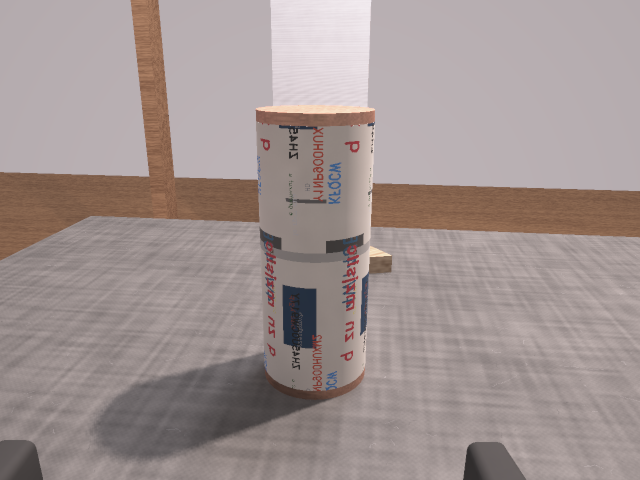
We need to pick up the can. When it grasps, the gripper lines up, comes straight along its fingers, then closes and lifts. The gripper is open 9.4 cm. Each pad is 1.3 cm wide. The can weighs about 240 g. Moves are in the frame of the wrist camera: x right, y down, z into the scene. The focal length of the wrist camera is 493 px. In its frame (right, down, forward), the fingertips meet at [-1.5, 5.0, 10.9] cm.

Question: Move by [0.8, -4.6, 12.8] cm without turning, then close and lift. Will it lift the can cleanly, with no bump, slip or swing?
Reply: Yes
